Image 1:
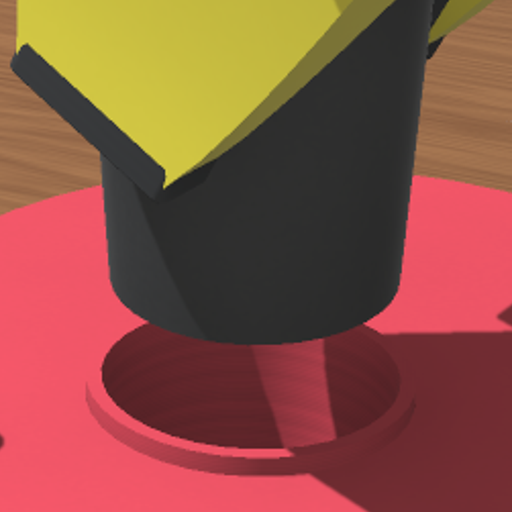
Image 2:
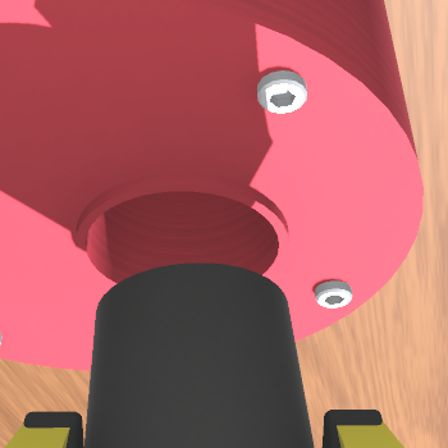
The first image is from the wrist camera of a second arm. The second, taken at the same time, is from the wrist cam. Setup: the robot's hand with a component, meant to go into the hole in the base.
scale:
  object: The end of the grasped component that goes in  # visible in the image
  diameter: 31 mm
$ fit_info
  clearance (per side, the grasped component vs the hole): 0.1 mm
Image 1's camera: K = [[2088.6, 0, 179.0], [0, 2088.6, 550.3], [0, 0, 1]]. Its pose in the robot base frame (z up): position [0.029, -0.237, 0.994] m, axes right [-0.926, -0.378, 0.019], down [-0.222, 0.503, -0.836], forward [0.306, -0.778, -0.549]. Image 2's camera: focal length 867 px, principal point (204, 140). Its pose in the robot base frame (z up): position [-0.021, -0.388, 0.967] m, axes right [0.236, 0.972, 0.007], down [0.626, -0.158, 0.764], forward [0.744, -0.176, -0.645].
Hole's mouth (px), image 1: (250, 373)
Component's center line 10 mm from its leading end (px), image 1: (256, 181)

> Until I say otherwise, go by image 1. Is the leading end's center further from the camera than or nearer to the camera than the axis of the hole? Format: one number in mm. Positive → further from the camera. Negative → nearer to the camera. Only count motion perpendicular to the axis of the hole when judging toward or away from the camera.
-2.0

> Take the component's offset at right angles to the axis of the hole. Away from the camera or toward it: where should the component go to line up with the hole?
Away from it

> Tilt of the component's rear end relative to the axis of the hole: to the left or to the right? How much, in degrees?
Left, 1 deg
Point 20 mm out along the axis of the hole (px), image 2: (181, 363)
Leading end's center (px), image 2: (192, 314)
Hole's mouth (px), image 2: (182, 249)
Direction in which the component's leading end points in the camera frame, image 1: [0.00, 0.81, 0.58]
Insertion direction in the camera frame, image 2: [-0.01, -0.76, 0.65]
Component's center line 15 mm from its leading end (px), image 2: (196, 409)
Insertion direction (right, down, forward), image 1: [-0.02, 0.84, 0.55]
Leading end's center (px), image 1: (254, 272)
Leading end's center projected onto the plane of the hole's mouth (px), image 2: (192, 245)
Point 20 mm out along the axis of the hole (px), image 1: (258, 195)
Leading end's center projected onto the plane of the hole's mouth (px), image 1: (250, 382)

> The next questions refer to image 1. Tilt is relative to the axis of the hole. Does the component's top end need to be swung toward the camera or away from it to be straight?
The top end needs to be swung away from the camera.
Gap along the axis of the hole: 12.5 mm

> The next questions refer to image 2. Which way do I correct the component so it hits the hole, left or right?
left

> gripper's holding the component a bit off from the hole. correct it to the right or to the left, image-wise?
to the left

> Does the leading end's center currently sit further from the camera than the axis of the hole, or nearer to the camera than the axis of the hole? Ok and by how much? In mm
Nearer, 1.1 mm
